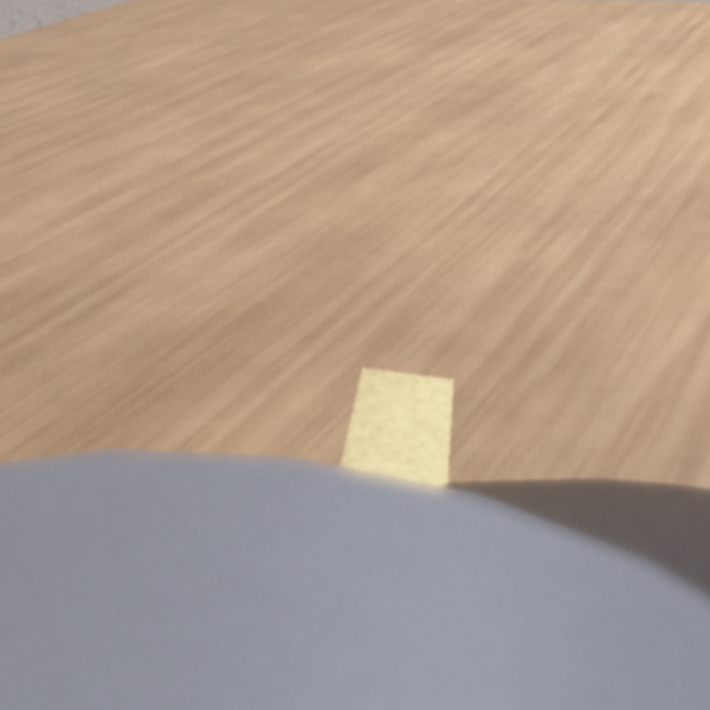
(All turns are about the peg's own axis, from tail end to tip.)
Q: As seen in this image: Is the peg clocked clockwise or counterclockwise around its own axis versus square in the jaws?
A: clockwise
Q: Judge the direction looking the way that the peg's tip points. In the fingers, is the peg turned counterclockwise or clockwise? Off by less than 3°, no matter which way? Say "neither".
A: clockwise
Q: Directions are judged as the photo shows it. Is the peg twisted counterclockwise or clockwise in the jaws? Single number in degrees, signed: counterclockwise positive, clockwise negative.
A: -11
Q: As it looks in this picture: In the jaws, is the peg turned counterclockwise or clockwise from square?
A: clockwise
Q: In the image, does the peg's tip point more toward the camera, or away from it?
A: away
